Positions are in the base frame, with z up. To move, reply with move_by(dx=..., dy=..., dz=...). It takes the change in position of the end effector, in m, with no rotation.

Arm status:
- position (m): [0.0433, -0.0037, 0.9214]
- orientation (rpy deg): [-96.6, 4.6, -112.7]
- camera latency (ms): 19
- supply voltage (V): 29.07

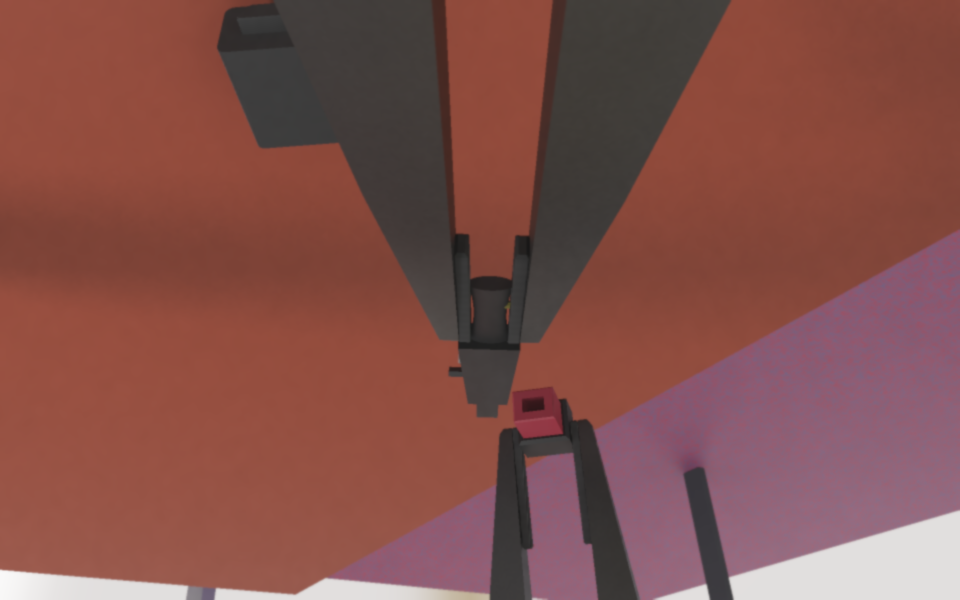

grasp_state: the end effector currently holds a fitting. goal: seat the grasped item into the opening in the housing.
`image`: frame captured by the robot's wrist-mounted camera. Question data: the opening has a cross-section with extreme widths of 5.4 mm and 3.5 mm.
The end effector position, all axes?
[0.0433, -0.0037, 0.9214]
